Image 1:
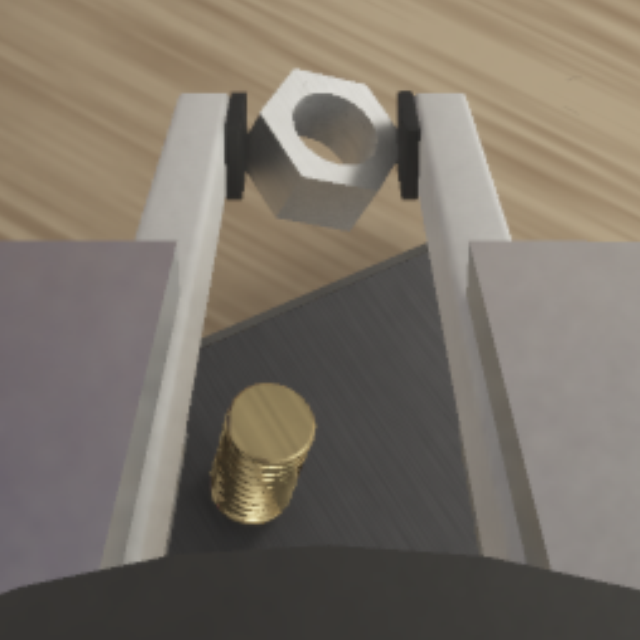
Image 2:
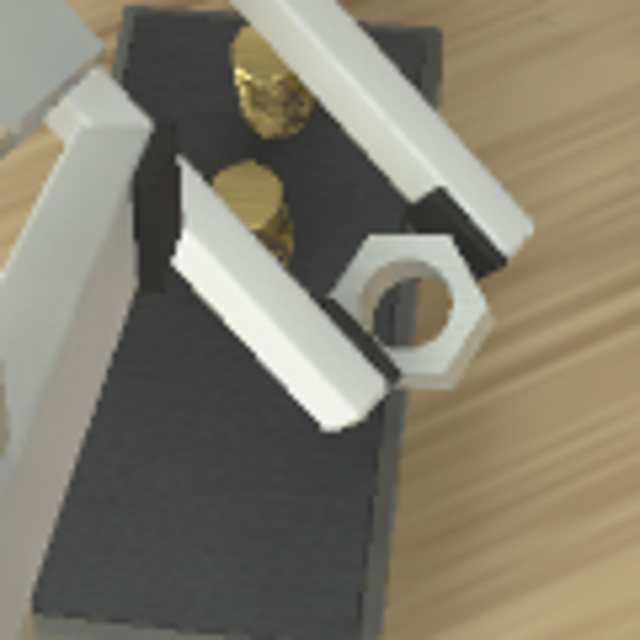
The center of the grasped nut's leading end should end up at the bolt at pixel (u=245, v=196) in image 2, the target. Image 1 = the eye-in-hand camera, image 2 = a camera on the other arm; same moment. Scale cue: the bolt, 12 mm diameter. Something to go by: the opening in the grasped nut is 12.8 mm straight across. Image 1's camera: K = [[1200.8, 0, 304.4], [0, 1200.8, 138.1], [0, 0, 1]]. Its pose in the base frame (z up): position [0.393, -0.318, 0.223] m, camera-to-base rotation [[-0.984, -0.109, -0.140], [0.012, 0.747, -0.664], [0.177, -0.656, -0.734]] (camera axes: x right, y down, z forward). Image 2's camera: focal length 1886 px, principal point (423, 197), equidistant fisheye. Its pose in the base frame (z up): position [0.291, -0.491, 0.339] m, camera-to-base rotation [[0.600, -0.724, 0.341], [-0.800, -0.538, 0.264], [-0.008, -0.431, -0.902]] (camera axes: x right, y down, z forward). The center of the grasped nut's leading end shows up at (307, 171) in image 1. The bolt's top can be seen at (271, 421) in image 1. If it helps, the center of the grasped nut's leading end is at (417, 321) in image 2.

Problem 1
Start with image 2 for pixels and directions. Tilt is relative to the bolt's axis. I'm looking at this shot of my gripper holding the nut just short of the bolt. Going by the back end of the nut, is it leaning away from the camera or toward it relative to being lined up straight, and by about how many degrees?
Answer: Toward the camera, 7°

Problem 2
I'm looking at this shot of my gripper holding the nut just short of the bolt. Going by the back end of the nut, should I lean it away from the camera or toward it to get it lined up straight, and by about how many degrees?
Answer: Away from the camera, 7°

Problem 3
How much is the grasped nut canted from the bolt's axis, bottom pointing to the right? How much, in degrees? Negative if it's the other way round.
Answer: 9

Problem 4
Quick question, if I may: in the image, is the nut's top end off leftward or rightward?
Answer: It is off 9° leftward.

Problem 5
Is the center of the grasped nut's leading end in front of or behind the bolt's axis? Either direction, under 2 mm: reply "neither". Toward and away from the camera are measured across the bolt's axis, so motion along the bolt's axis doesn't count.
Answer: In front

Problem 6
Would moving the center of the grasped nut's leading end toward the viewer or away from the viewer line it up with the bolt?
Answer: Away

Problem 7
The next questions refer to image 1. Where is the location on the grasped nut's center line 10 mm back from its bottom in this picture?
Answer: (334, 129)

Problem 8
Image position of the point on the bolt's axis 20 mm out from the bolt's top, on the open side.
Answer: (298, 339)

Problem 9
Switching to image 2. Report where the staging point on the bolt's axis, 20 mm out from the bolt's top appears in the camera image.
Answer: (232, 135)

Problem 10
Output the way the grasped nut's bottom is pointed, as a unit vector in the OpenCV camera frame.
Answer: [0.15, 0.29, 0.95]

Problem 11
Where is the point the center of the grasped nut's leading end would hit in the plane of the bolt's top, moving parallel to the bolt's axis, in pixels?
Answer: (417, 345)

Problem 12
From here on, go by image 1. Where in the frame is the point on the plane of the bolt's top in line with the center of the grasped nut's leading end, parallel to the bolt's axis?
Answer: (296, 210)
